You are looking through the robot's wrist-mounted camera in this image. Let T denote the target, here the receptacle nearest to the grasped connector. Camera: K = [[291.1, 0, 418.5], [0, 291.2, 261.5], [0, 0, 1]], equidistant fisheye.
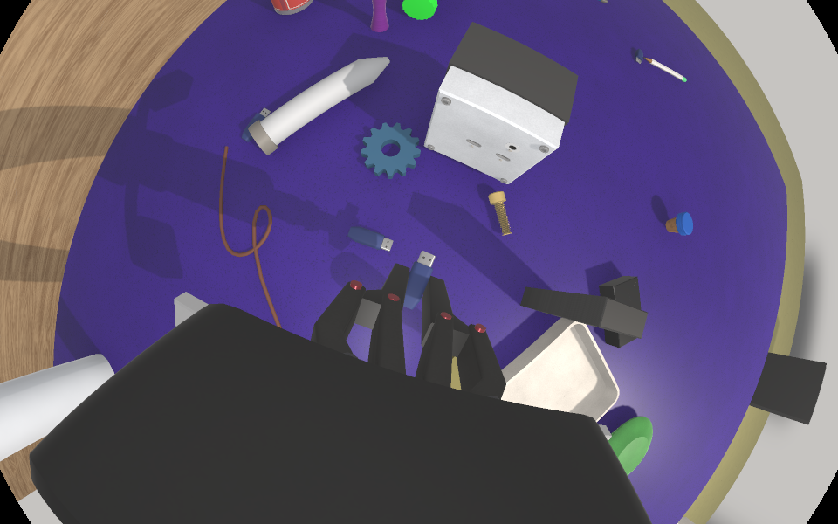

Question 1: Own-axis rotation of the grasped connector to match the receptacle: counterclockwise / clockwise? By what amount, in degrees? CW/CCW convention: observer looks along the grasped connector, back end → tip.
Hard to tell from this view: probably between 14.0 deg clockwise and 17.0 deg counterclockwise. A closer look or another angle would help.

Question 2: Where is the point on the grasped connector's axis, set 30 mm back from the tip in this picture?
[407, 303]

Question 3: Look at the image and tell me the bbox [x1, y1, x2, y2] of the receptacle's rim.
[467, 139, 480, 146]

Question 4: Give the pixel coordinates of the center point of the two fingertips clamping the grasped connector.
[416, 281]

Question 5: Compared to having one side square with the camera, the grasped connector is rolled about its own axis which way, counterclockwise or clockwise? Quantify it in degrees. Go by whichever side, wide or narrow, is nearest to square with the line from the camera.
Hard to tell from this view: somewhere between 18.0 deg clockwise and 13.0 deg counterclockwise. I'd look again from closer, or from another side.

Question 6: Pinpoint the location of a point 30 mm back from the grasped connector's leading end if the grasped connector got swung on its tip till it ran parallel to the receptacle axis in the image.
[407, 303]

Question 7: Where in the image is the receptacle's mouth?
[473, 143]

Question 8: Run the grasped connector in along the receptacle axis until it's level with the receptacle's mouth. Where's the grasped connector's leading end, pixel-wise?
[474, 143]
